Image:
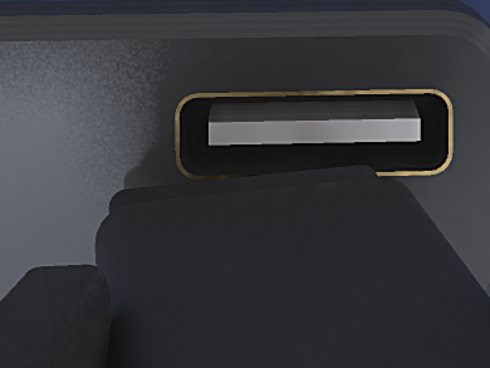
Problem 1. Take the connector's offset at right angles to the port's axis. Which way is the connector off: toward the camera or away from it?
Away from the camera, 6 mm.

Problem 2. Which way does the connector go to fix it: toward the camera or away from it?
Toward the camera, 6 mm.

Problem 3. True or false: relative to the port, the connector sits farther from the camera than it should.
True

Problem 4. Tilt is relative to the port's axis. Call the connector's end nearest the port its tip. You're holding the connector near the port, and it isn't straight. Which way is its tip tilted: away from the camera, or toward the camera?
toward

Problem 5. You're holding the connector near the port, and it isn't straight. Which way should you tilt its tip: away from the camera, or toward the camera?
away

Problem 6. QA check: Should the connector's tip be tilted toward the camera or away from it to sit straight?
The tip should be tilted 2° away from the camera.

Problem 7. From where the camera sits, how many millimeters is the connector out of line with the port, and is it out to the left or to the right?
6 mm, to the left

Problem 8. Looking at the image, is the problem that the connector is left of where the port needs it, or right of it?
It's left of it.

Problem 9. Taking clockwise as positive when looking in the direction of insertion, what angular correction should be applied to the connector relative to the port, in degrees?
2°

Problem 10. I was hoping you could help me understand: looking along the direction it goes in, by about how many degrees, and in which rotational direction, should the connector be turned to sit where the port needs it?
2° clockwise

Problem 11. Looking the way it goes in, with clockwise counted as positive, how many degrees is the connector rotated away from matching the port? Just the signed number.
-2

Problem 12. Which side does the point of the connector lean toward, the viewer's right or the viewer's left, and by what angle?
The viewer's left, 10°

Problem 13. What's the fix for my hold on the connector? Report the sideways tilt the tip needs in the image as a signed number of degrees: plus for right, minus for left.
10°
